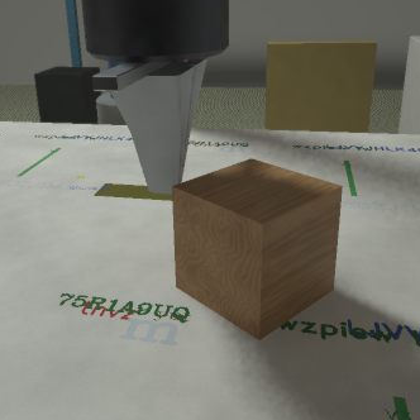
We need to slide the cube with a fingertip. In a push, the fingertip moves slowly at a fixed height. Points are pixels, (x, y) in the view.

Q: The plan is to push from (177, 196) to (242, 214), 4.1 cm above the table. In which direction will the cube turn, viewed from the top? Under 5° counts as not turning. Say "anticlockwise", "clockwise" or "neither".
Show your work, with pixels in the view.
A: In the view, it goes mostly right.
The center of mass is at (254, 239). Projected to the push's height, it's at (255, 218).
The push's line passes through the center of mass.
Pushing right, through the center of mass, slides it with almost no turn.
Answer: neither
